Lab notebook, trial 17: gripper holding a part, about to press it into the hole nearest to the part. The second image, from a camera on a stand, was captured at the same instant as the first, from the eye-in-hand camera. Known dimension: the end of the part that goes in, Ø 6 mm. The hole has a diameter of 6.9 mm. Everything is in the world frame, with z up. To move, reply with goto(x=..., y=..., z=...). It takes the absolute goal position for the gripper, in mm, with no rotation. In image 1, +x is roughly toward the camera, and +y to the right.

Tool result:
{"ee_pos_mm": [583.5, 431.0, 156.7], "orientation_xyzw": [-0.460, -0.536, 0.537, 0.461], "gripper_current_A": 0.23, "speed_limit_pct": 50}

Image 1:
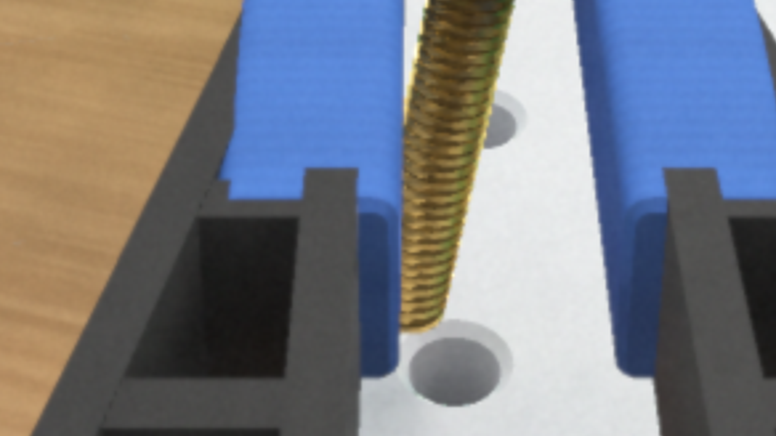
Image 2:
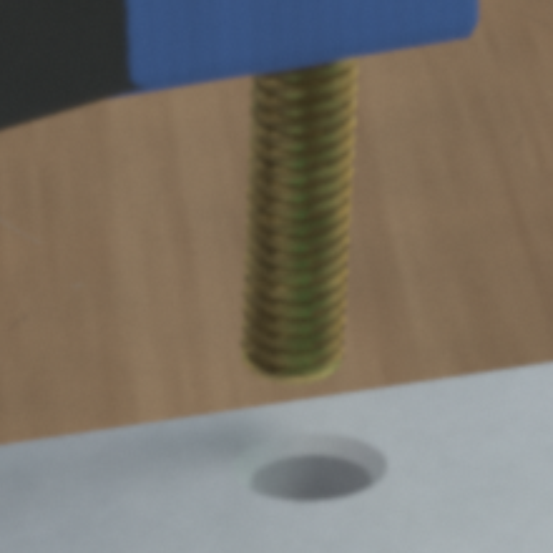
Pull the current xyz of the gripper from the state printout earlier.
[583.5, 431.0, 156.7]
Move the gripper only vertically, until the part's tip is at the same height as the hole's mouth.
goto(x=583.5, y=431.0, z=151.7)
